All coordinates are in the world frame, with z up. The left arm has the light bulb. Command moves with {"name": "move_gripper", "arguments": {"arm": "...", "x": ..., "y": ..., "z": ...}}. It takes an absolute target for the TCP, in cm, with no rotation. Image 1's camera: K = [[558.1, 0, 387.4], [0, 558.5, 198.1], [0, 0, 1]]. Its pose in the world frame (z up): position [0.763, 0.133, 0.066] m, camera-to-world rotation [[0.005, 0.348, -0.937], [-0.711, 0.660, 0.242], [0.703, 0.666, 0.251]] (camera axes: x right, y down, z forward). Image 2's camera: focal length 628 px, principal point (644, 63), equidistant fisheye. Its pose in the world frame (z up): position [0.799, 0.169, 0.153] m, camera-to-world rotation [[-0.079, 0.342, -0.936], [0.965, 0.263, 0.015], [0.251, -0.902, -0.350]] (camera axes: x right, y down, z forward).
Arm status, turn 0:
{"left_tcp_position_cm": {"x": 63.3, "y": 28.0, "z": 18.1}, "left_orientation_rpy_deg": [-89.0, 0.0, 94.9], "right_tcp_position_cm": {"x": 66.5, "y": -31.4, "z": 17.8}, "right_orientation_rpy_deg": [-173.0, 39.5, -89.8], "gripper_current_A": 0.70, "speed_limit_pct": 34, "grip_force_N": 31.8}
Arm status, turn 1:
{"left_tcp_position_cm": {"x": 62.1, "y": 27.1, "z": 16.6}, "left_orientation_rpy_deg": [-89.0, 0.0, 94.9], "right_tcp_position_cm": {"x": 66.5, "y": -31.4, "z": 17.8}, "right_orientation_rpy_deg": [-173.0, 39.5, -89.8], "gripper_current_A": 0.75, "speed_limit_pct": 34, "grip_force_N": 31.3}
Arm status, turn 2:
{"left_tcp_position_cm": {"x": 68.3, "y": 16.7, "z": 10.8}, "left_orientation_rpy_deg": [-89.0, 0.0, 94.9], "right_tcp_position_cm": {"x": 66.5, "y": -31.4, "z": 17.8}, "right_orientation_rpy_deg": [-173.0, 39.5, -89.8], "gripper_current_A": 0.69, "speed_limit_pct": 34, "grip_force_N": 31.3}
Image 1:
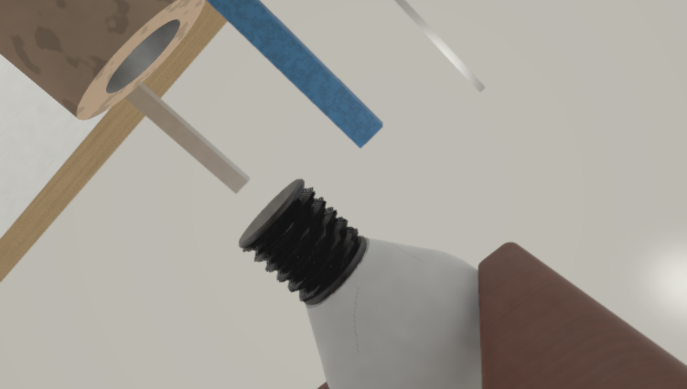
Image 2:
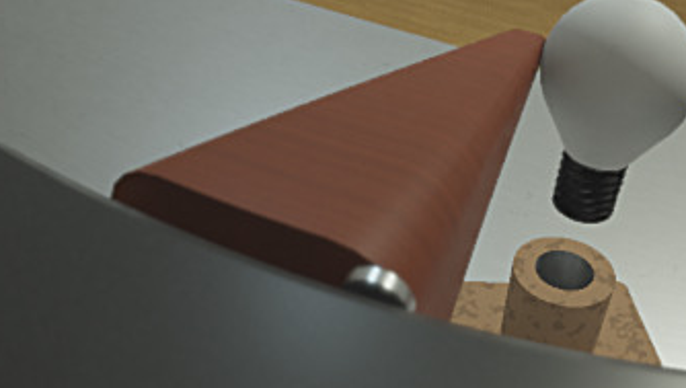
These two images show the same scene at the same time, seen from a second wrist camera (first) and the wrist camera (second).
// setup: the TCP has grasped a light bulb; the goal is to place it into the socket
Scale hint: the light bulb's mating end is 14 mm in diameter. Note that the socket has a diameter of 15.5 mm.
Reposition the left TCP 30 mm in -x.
{"name": "move_gripper", "arguments": {"arm": "left", "x": 65.3, "y": 16.7, "z": 10.8}}
